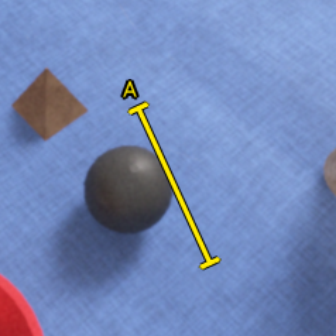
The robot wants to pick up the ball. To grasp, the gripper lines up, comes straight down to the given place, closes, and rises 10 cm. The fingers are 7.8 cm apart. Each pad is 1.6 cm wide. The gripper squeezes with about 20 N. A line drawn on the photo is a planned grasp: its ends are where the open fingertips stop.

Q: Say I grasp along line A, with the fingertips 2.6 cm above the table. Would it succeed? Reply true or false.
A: false
